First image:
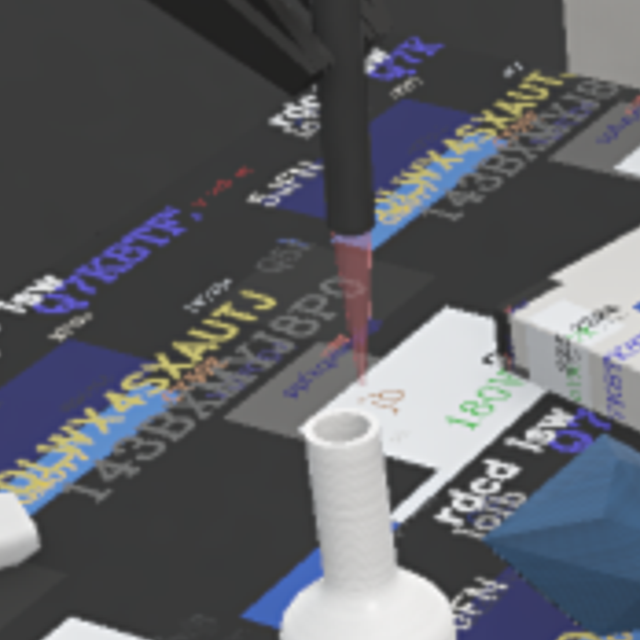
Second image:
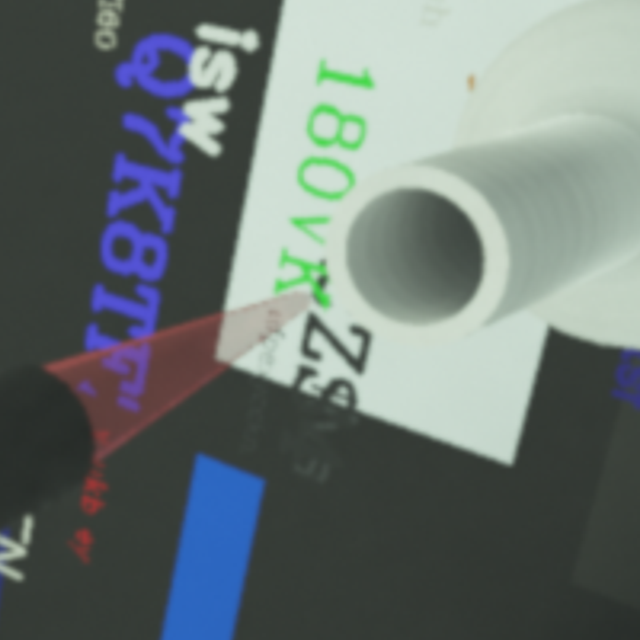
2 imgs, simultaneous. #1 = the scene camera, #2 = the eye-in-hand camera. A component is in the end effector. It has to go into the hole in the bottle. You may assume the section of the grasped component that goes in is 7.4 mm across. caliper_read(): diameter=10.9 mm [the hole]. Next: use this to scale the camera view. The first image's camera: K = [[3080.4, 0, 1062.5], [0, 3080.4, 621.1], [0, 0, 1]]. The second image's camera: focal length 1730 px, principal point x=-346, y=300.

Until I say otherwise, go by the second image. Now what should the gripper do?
Tilt the component's back end 3° toward the top of the picture and 3° nearer to the camera, pivoting on its leading end. Move the component 4.8 mm nearer to the camera. Then push it straight in.
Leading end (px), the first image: x=362, y=384
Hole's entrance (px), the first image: x=341, y=427
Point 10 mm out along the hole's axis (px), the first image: x=336, y=382
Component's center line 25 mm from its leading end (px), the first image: x=354, y=265
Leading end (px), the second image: x=302, y=299
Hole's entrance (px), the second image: x=413, y=256
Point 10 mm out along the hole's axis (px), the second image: x=351, y=280
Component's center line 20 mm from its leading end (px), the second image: x=153, y=373
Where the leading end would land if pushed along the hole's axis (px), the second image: x=358, y=278
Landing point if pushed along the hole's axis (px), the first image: x=367, y=424
